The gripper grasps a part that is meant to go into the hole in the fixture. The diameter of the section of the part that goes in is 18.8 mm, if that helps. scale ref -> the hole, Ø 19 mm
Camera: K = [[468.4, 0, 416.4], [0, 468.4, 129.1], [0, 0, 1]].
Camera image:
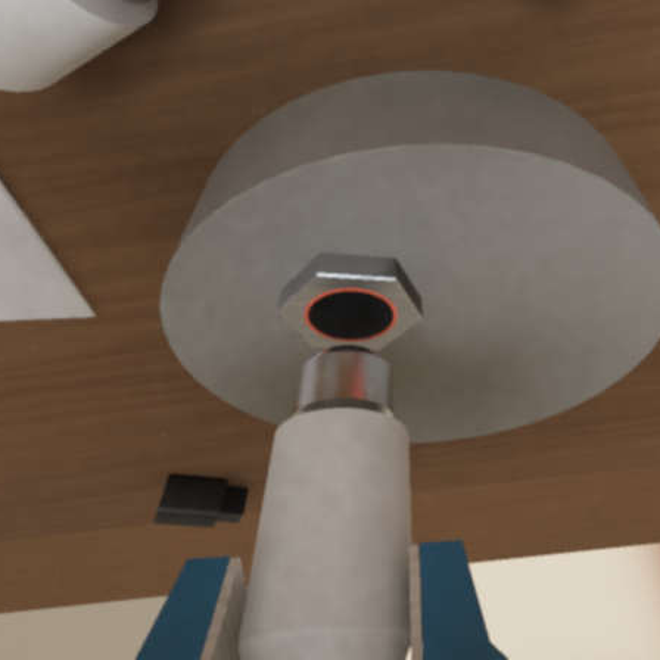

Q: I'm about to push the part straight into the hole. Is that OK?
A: Yes. It's lined up and straight, so guide it straight in.
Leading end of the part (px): (347, 361)
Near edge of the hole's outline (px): (353, 290)
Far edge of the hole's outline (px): (349, 339)
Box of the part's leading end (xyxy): [315, 344, 379, 377]
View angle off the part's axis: 62.5 degrees
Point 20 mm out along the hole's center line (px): (344, 413)
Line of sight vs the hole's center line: 57.8 degrees
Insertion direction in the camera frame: [-0.05, -0.59, 0.81]
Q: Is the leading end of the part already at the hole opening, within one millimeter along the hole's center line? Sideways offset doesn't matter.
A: No
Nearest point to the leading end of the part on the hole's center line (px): (347, 361)
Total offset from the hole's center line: 0.0 mm
